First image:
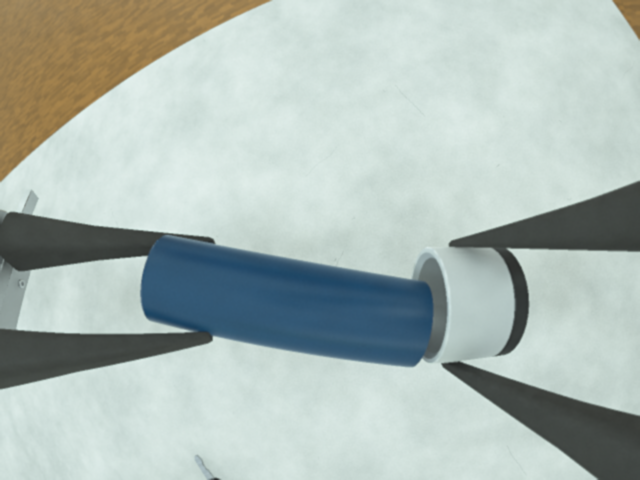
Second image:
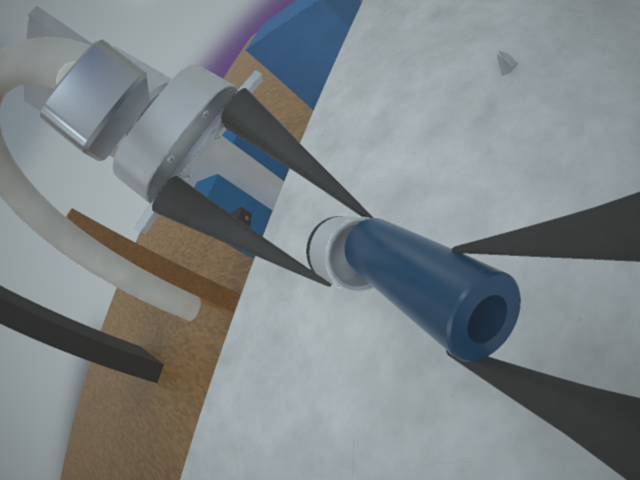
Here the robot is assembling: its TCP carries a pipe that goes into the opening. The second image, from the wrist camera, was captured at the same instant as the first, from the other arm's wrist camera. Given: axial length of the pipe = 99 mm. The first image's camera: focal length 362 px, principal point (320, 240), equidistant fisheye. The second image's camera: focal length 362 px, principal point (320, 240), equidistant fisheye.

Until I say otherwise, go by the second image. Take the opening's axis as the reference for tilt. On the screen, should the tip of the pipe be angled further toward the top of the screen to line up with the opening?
No
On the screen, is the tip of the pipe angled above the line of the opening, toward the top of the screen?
Yes
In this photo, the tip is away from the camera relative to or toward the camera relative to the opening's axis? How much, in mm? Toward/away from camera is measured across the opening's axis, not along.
away, 3.7 mm
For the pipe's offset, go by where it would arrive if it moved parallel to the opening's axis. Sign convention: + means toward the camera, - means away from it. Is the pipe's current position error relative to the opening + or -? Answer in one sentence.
The error is -.
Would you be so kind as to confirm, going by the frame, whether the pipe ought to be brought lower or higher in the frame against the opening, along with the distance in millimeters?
Lower, 6.3 mm
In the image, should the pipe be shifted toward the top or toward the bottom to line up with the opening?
Toward the bottom
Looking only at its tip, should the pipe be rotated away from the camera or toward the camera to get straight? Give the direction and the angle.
Toward the camera, 4°
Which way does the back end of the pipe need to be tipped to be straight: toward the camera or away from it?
The back end needs to be tipped away from the camera.
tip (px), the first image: (415, 324)
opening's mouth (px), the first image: (426, 305)
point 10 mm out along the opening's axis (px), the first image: (401, 306)
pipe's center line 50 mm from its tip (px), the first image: (284, 303)
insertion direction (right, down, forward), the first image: [1.00, 0.00, 0.06]
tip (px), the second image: (372, 247)
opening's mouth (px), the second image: (361, 255)
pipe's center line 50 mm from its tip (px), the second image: (416, 274)
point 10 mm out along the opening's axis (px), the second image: (369, 258)
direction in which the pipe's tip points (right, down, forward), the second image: [-0.27, -0.23, 0.94]
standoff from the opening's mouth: 3.7 mm
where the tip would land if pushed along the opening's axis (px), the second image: (369, 246)
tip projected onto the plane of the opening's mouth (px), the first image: (424, 323)
